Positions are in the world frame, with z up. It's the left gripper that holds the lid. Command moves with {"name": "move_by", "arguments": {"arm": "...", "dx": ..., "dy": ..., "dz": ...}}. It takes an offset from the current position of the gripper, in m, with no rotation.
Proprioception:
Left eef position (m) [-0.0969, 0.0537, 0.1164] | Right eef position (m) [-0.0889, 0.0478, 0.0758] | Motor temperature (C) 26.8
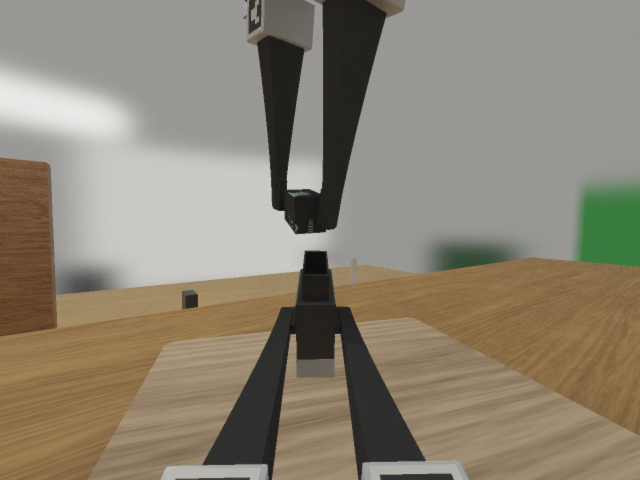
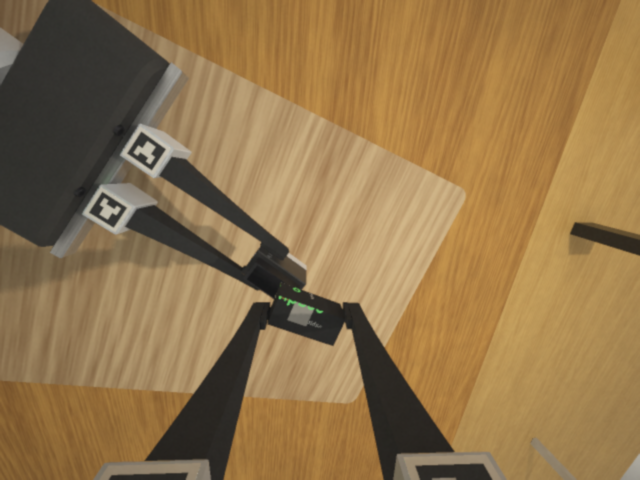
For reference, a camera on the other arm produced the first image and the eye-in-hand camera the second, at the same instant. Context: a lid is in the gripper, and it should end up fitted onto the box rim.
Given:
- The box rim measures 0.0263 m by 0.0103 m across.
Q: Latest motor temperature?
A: 26.8 C
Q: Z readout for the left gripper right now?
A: 0.1164 m
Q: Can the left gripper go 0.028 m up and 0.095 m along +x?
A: {"name": "move_by", "arguments": {"arm": "left", "dx": 0.0950, "dy": 0.0000, "dz": 0.0280}}
